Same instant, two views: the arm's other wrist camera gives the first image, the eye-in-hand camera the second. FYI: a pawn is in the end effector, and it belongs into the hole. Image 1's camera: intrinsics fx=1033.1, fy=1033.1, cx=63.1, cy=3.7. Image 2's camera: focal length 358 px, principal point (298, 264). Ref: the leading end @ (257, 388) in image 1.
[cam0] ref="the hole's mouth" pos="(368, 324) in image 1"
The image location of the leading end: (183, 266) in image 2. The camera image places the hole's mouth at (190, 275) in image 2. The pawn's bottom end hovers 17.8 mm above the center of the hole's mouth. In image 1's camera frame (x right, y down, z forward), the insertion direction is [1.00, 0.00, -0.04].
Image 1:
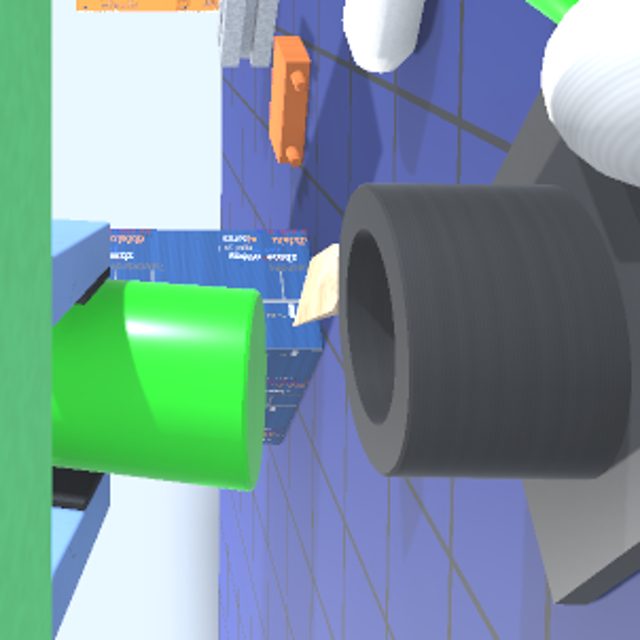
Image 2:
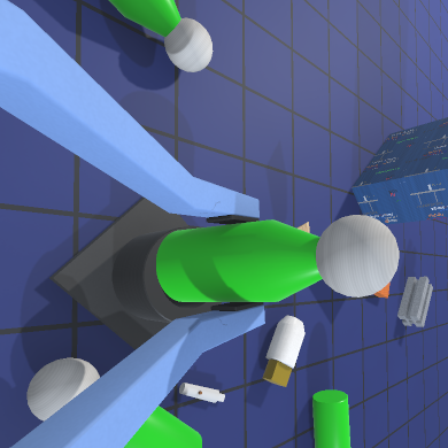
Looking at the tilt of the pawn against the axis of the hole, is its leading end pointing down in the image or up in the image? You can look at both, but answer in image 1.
down
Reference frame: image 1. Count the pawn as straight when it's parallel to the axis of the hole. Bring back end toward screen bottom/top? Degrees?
Toward screen bottom, 4°
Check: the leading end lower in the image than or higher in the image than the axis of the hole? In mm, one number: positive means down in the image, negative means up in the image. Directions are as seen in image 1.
8.3
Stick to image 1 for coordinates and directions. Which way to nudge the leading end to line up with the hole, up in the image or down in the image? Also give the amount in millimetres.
up, 8.3 mm
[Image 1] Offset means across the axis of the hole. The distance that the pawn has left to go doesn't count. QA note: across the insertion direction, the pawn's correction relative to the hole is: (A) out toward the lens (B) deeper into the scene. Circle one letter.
B
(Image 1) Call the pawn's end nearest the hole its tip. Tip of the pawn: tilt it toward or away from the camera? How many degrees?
Away, 14°
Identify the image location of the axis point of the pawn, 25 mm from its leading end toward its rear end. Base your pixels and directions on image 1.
(71, 369)
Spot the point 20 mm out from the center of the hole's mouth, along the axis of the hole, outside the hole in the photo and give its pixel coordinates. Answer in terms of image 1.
(227, 323)
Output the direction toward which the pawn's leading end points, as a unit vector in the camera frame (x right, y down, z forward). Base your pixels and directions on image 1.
[0.96, -0.01, -0.29]
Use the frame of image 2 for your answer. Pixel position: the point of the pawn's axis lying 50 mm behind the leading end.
(317, 258)
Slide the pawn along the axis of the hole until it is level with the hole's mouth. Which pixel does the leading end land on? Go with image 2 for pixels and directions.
(157, 267)
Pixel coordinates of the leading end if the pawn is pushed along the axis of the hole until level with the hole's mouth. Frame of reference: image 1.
(397, 389)
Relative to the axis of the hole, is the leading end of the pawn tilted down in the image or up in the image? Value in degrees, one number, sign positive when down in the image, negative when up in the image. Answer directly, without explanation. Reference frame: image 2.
1
